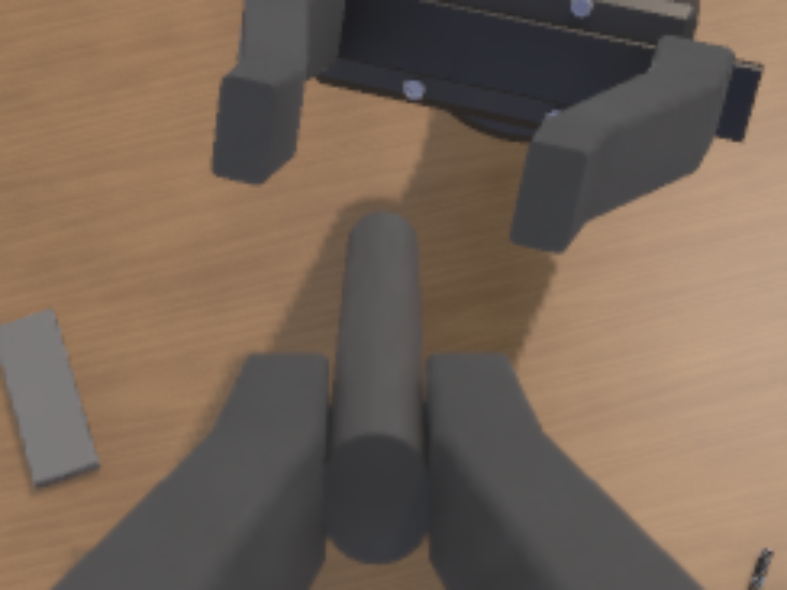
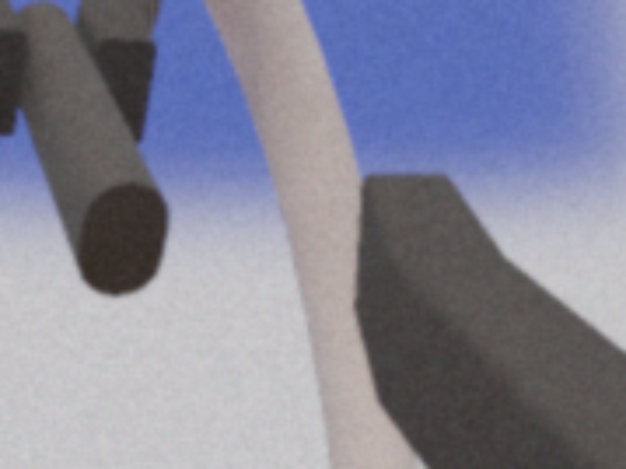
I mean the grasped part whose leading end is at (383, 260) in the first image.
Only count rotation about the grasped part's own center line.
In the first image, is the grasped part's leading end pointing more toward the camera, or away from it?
Away

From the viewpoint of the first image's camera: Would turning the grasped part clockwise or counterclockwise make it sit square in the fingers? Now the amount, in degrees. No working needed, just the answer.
Clockwise, 1.7 deg
